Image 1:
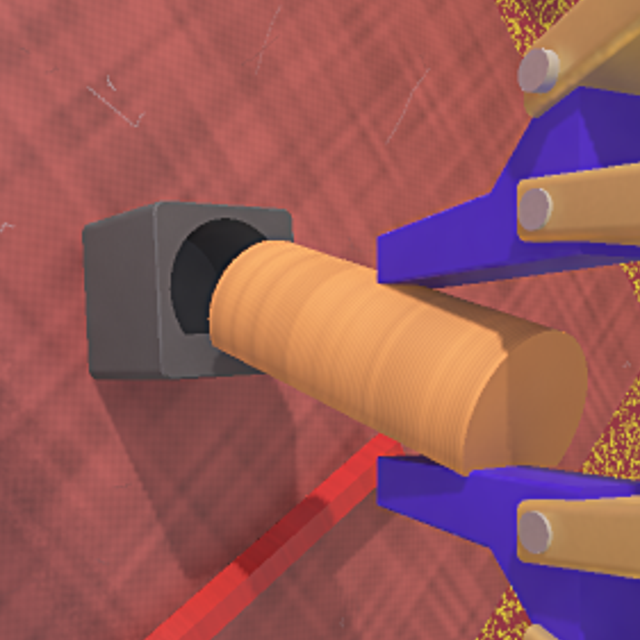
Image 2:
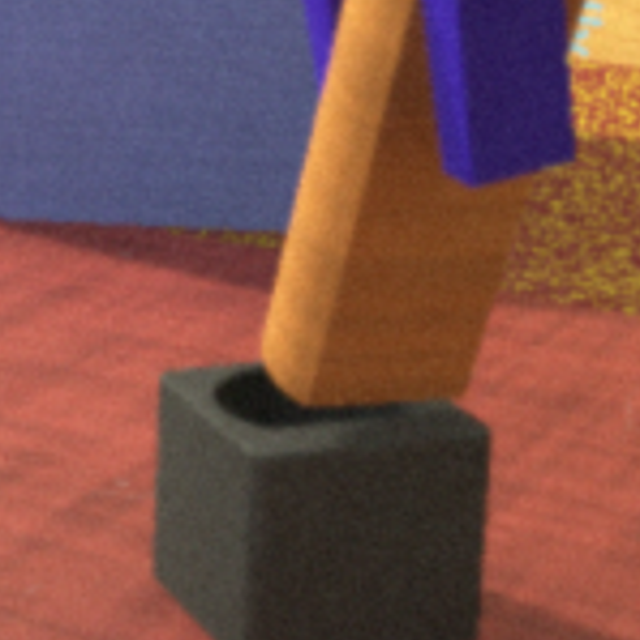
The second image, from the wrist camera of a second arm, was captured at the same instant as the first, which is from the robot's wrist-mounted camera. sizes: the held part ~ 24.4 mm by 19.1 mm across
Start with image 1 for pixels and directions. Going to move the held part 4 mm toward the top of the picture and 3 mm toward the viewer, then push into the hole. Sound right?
Not yet. Swing the held part's back end 19° toward the top of the picture, pivoting on its tip. Roll it 3° anticlockwise, as seen from its back end. Then make that move, and guide it straight in.
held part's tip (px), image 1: (266, 308)
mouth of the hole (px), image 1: (231, 290)
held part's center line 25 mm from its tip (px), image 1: (366, 351)
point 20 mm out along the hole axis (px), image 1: (305, 279)
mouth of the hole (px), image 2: (320, 399)
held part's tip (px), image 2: (364, 365)
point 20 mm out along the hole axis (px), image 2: (329, 238)
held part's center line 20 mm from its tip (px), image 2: (402, 225)
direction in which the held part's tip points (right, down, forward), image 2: [-0.13, 0.85, 0.51]
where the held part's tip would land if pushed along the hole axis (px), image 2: (361, 406)
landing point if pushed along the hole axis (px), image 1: (248, 310)
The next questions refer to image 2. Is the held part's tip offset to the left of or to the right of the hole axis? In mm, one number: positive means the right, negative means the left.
5
